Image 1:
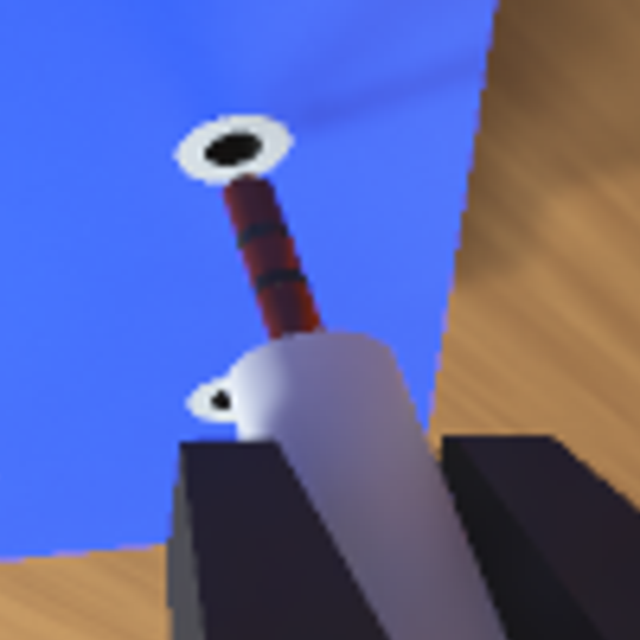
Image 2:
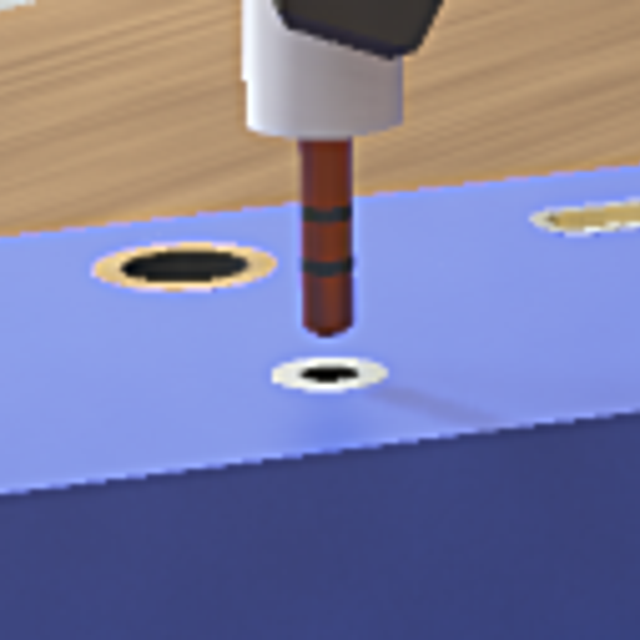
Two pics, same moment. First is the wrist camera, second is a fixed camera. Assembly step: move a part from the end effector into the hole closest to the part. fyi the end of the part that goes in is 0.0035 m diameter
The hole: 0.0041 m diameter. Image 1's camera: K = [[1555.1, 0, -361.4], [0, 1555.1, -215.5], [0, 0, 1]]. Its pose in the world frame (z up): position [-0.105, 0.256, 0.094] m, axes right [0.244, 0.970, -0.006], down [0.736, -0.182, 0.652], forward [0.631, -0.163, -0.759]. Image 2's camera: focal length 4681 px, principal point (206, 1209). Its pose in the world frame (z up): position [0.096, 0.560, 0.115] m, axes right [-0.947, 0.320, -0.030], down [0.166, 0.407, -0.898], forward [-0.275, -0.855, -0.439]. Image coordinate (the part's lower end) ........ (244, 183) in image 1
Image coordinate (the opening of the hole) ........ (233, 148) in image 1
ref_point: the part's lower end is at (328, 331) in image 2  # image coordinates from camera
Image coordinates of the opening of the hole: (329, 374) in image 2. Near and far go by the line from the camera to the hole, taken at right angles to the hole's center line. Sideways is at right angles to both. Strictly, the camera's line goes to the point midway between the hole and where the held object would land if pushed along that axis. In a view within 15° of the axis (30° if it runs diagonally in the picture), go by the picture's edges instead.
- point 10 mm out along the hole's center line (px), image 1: (276, 275)
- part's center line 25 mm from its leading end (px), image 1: (372, 554)
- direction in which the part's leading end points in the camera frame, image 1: [0.01, -0.65, 0.76]
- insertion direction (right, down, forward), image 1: [0.01, -0.65, 0.76]
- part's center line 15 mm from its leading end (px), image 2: (324, 105)
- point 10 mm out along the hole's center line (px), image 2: (326, 225)
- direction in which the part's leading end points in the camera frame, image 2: [0.03, 0.90, 0.44]
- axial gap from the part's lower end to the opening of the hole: 2.9 mm
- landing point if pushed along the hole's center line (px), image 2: (329, 374)
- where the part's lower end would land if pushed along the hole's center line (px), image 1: (233, 149)
